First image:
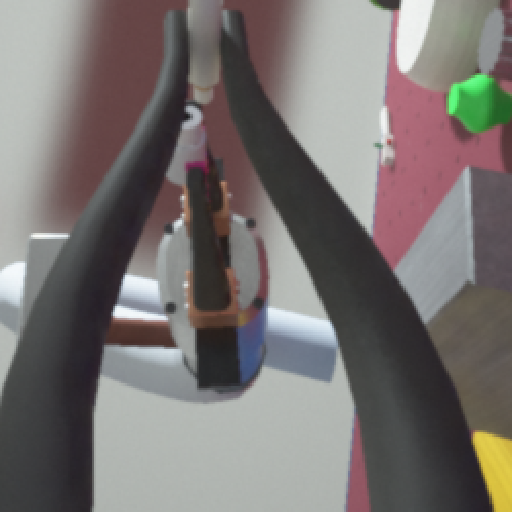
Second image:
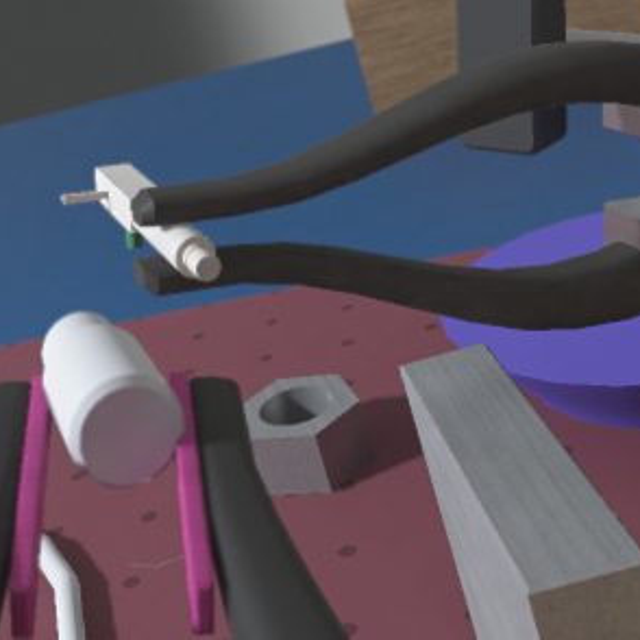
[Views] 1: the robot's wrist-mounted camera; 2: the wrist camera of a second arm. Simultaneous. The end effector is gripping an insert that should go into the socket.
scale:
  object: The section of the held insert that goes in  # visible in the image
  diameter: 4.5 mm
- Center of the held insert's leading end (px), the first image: (203, 97)
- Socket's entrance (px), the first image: (184, 116)
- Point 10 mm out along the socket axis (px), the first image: (184, 91)
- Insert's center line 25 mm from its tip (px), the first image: (205, 10)
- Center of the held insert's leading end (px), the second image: (208, 268)
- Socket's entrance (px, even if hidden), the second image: (81, 350)
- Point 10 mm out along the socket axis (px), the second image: (65, 321)
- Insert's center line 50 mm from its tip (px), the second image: (124, 191)
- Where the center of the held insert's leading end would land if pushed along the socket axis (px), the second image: (288, 348)
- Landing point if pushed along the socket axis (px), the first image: (201, 191)
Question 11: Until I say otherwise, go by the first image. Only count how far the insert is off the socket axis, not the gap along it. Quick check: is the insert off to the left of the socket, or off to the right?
It's off to the right.
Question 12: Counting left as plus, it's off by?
-4.9 mm
